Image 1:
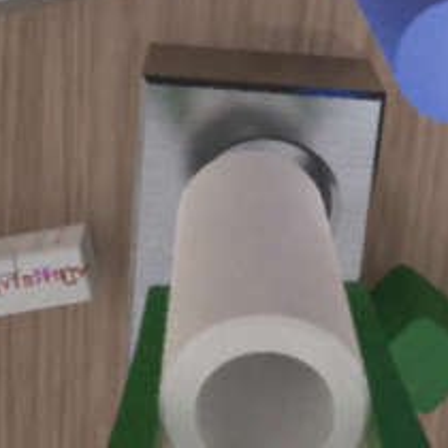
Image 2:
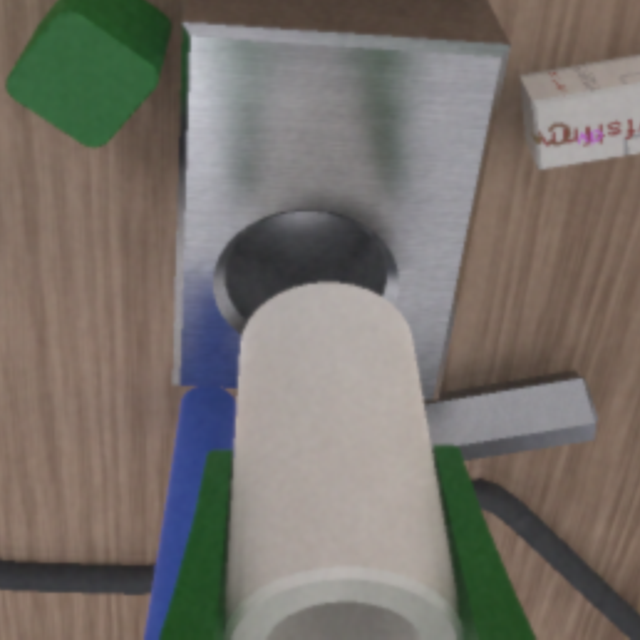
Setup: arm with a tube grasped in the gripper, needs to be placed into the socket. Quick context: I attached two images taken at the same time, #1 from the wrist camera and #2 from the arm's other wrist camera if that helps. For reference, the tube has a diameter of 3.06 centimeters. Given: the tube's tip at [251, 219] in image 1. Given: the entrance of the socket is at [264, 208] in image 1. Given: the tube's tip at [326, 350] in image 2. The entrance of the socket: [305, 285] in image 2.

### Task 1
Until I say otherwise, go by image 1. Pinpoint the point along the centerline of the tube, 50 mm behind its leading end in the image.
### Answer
[264, 407]
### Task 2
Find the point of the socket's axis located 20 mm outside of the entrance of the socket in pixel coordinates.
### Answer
[270, 261]
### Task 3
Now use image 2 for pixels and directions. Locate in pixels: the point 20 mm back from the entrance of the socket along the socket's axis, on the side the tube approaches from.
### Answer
[308, 367]
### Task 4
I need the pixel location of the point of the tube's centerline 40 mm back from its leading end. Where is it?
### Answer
[338, 567]
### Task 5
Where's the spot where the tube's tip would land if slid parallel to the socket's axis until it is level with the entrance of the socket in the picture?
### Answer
[323, 303]
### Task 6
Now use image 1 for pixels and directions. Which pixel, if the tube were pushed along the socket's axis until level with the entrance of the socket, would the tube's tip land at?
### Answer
[249, 190]
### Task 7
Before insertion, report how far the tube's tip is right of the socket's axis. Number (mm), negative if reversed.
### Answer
-3.1
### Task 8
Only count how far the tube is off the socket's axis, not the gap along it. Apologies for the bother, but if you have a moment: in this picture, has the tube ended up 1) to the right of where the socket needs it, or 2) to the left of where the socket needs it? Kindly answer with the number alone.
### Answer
2
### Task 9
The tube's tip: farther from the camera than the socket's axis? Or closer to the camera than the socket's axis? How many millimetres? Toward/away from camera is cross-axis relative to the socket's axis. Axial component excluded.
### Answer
closer, 4.6 mm
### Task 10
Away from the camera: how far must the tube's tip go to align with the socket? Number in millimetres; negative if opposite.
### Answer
4.6
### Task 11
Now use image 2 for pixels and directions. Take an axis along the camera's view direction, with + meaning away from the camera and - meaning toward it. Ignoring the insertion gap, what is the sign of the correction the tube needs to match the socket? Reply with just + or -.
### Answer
-
